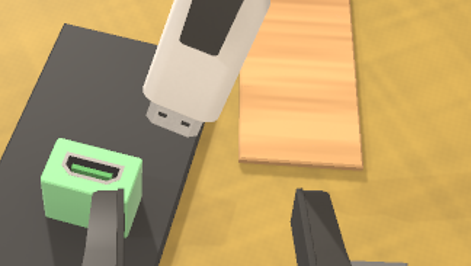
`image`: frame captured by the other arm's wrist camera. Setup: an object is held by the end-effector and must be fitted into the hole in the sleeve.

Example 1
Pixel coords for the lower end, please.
(171, 124)
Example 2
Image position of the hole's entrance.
(91, 169)
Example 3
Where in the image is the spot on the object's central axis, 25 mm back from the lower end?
(200, 53)
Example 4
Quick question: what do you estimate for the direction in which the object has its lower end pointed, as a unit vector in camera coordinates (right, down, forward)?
[-0.24, 0.64, 0.73]
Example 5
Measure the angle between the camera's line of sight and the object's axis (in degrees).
46°
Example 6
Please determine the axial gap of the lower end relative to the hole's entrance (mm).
17.0 mm
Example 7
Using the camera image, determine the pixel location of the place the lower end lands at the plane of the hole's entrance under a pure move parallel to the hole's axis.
(168, 162)
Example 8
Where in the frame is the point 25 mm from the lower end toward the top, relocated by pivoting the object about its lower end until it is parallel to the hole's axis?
(176, 60)
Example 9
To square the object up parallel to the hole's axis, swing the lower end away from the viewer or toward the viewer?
away
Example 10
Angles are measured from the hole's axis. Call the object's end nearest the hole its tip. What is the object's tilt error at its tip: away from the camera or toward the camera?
The tip is off by 7° toward the camera.
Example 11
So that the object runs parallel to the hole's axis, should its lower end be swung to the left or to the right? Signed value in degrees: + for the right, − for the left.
13
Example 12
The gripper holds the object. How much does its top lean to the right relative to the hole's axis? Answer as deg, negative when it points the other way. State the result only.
13
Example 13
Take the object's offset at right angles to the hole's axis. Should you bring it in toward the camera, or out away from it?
In toward the camera
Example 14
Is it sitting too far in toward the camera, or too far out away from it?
Too far out away from it
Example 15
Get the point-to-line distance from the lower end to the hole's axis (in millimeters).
20.9 mm
